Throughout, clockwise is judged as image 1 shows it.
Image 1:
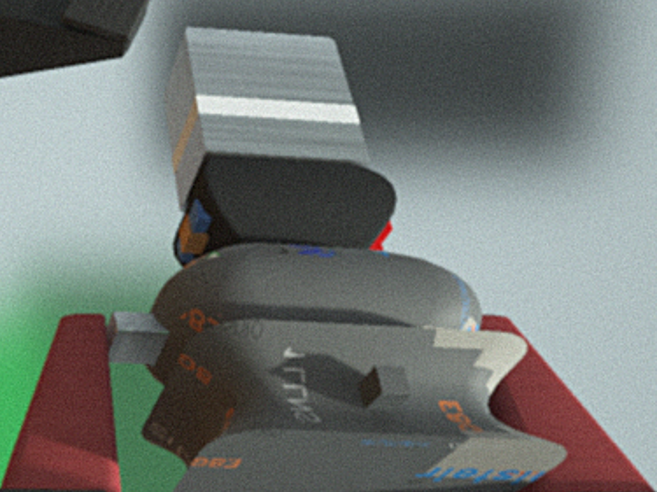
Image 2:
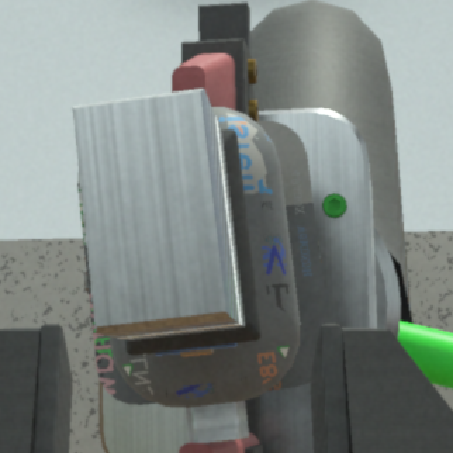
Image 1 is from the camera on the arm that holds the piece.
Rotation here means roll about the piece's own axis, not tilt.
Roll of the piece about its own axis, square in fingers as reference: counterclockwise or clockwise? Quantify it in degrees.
5 deg clockwise
